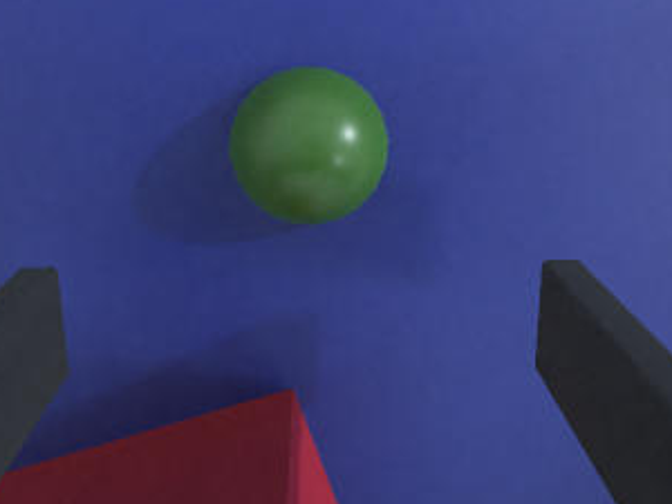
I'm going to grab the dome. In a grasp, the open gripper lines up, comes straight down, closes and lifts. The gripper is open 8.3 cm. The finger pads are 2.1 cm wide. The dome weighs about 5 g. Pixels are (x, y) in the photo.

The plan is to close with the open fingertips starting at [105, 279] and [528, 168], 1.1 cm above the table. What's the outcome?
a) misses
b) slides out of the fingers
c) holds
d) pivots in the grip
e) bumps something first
b
